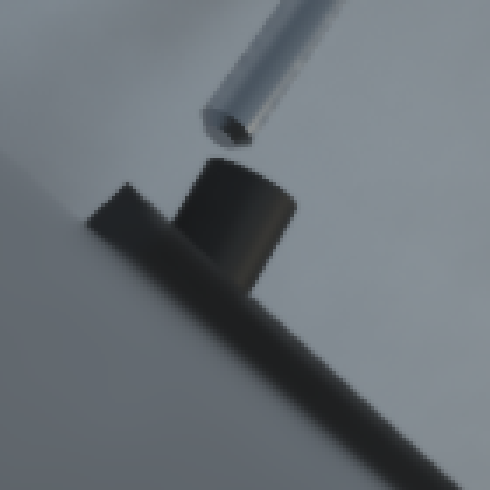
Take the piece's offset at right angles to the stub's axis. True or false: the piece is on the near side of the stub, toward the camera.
True
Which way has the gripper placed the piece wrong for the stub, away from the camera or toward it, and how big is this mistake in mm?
Toward the camera, 2.9 mm.
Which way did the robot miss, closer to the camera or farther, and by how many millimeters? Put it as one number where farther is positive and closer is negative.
-2.9 mm
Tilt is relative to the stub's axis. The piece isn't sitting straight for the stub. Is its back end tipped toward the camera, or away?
Away
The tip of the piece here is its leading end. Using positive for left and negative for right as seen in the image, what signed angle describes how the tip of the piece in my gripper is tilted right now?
5.7°
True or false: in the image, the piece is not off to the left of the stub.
True
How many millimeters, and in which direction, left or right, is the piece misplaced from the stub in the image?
7.2 mm, right
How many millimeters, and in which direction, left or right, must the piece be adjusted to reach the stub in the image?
7.2 mm, left
